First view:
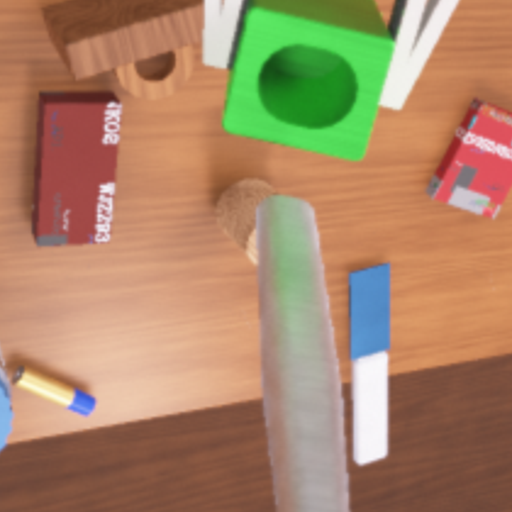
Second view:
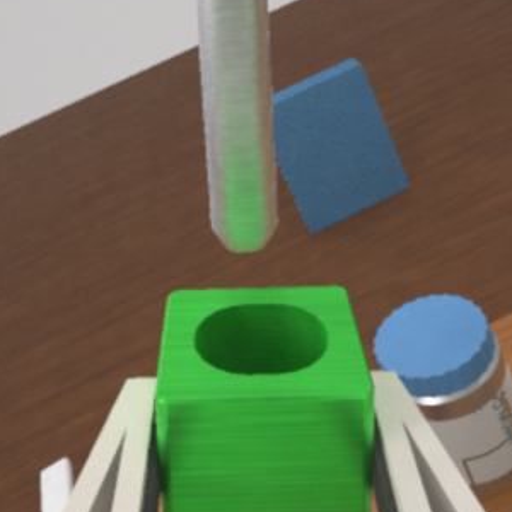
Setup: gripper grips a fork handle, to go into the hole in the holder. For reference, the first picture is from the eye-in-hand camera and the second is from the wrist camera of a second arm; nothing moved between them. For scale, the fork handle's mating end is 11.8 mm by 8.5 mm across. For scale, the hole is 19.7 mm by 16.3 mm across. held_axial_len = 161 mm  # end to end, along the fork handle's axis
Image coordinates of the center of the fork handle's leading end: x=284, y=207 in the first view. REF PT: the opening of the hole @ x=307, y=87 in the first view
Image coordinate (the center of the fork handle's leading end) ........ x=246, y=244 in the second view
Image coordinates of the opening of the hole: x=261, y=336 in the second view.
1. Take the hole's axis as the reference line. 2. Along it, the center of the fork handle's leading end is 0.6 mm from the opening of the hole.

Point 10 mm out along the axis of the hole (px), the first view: x=309, y=103
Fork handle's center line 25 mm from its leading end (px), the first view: x=289, y=266
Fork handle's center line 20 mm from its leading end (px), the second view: x=239, y=139
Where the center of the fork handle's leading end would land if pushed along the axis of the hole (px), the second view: x=246, y=247
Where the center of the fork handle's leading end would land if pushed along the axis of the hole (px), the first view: x=284, y=206
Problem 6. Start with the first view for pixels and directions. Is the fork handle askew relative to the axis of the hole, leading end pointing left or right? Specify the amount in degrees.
1° left
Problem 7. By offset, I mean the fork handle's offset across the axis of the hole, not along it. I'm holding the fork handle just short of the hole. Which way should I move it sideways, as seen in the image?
Right.
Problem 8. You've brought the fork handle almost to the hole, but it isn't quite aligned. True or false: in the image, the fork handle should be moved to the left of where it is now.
False
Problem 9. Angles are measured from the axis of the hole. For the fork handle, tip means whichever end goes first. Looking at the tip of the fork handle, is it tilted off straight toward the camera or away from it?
Toward
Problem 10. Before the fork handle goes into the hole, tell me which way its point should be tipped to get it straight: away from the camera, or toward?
Away
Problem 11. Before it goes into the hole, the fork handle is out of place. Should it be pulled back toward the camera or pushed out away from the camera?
Pulled back
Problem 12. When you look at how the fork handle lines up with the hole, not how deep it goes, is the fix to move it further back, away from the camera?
No
